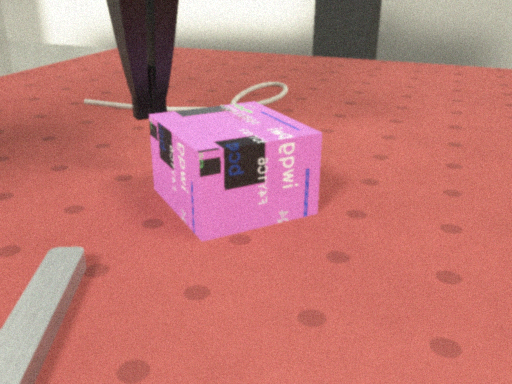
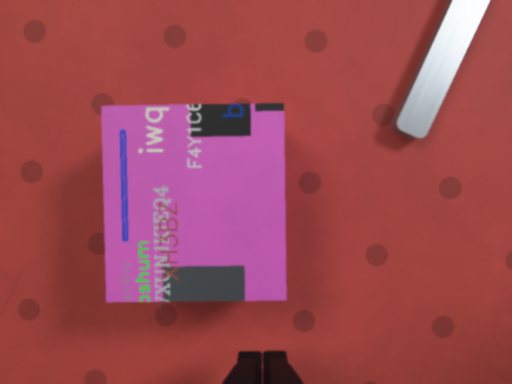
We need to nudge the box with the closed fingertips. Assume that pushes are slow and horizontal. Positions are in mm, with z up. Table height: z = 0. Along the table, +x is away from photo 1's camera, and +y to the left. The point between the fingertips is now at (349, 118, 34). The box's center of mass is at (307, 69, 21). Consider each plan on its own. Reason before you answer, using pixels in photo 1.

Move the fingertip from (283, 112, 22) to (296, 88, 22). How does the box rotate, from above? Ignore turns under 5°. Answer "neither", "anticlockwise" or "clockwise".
Center of mass: (231, 163)
Path: (139, 179) to (191, 170)
Looking along the push, its line passes 1 mm right of the center of mass.
That leaves almost no lever to turn it.
Answer: neither

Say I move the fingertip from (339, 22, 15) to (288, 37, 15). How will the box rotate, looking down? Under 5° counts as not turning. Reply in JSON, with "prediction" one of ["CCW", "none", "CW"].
Center of mass: (231, 163)
Path: (316, 153) to (295, 188)
Looking along the push, its line passes 36 mm left of the center of mass.
Pushing on the left turns it clockwise.
Answer: {"prediction": "CW"}
